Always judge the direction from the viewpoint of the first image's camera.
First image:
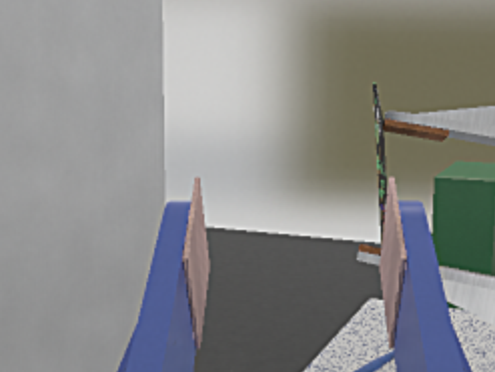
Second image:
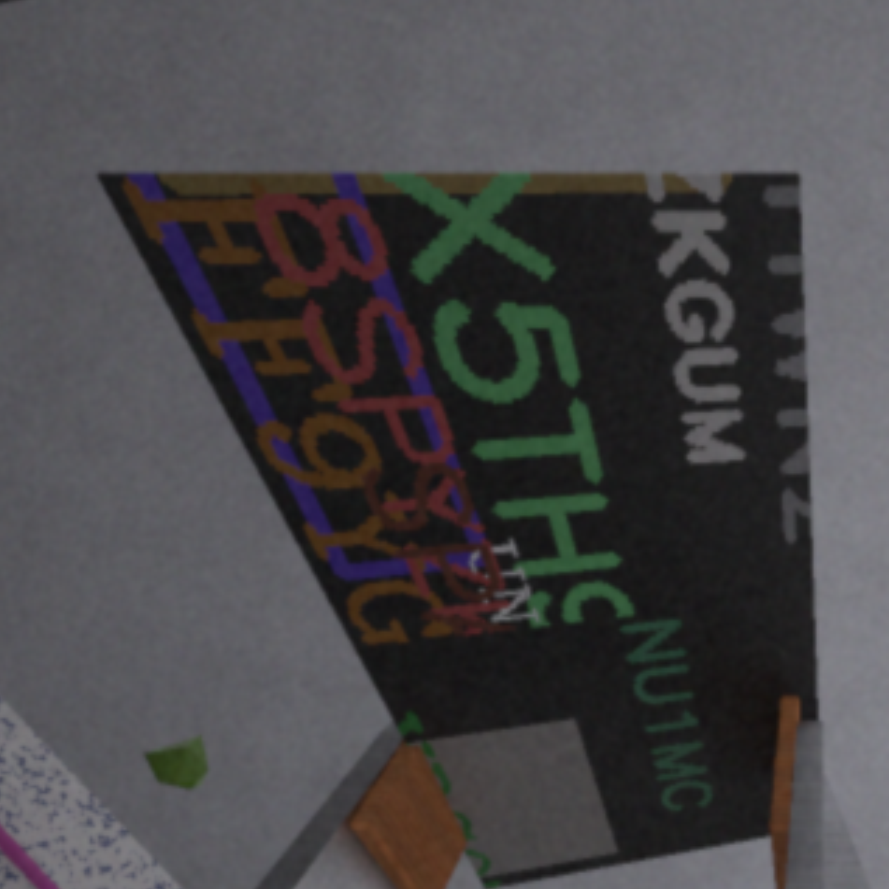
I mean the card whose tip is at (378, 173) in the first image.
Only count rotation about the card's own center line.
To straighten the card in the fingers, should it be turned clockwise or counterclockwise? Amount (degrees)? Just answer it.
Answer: 14° clockwise
